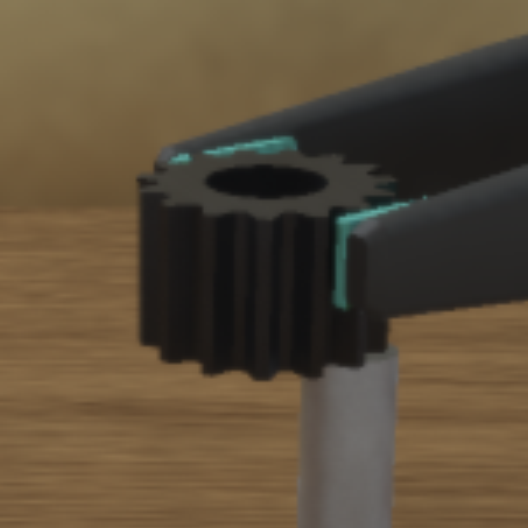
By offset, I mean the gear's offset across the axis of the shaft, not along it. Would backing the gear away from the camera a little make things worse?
No
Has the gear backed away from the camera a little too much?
No
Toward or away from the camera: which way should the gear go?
Away from the camera
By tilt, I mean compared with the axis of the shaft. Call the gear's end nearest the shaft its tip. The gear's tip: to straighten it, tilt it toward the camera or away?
Toward, by 6°.
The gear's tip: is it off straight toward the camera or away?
Away, by 6°.
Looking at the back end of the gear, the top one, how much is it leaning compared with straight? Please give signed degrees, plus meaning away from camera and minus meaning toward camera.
-6°
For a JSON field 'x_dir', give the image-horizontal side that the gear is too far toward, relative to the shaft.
left
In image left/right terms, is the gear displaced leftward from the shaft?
Yes
